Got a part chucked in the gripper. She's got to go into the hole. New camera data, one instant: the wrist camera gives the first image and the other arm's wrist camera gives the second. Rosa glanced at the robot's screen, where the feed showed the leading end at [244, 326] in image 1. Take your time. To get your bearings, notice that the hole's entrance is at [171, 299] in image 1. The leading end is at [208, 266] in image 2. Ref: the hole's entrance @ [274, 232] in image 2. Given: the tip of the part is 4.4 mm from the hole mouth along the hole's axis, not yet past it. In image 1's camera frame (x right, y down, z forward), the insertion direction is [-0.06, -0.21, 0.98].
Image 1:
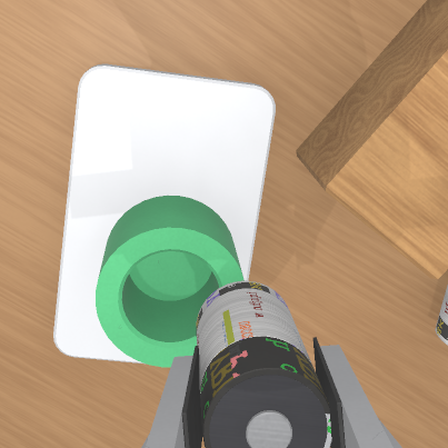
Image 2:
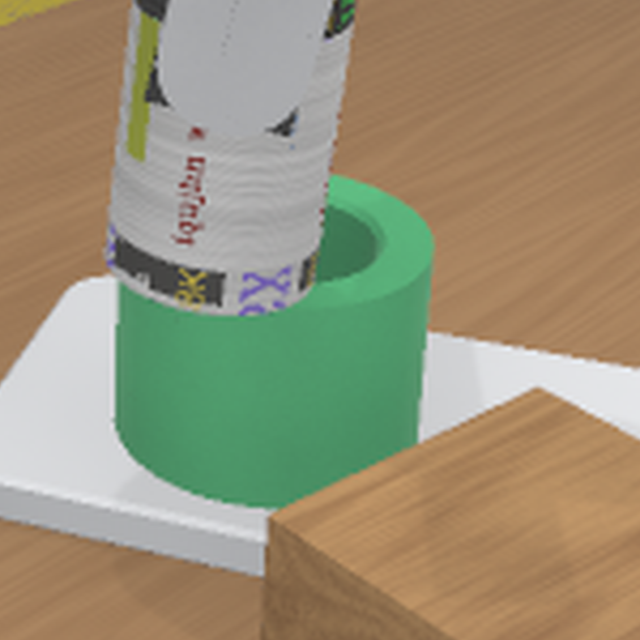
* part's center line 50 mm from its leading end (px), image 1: [268, 431]
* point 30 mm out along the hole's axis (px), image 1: [172, 356]
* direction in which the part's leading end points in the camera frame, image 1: [-0.04, -0.14, 0.99]
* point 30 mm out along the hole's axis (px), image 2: [285, 22]
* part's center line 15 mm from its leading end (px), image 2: [222, 157]
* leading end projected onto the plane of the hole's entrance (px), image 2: [207, 297]
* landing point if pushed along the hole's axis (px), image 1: [242, 318]
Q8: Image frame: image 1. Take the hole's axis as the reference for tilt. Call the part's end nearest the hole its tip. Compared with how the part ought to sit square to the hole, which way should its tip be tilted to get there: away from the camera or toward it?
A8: Toward it
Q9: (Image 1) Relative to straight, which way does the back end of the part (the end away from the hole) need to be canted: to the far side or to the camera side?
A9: Far side
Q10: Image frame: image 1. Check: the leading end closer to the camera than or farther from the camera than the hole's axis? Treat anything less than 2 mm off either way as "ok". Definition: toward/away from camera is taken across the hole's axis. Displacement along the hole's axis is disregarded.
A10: farther
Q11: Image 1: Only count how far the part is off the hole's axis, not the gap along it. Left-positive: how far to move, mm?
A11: 19 mm
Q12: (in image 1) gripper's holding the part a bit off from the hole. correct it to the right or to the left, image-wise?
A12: to the left
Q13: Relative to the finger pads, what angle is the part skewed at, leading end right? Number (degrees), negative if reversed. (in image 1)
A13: -4
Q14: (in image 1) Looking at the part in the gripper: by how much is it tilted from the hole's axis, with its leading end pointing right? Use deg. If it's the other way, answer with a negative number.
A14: 0
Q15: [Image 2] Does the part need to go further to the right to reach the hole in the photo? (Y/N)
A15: Y
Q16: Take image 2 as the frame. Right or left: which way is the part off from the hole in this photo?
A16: It's off to the left.
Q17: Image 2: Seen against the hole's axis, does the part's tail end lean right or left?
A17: right
